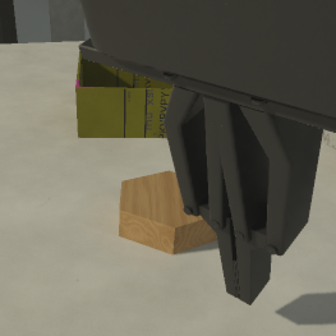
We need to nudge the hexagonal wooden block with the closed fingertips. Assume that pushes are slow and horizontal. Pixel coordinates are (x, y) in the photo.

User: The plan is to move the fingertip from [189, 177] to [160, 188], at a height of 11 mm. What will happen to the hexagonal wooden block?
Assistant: It slides, and turns counterclockwise by about 25° (seen from above).

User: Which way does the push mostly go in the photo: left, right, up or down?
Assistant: left
